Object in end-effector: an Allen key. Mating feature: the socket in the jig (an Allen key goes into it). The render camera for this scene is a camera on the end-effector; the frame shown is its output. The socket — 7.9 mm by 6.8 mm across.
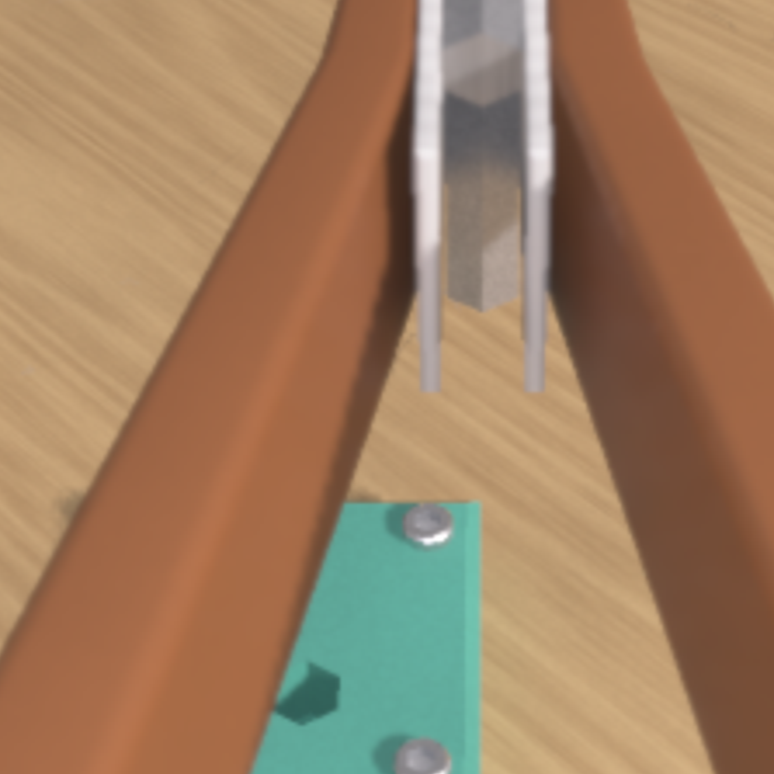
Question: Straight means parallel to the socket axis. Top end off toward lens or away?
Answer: toward
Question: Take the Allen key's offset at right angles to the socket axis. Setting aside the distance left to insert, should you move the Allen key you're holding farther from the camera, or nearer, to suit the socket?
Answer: Nearer
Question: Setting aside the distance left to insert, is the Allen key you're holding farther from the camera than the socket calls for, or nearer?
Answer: Farther
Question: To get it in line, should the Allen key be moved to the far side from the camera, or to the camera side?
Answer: To the camera side, 4 mm.
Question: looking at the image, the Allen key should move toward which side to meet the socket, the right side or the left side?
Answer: the left side
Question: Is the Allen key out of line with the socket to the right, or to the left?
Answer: right
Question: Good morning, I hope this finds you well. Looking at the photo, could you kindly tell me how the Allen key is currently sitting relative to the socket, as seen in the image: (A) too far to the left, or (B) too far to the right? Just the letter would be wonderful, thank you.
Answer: B
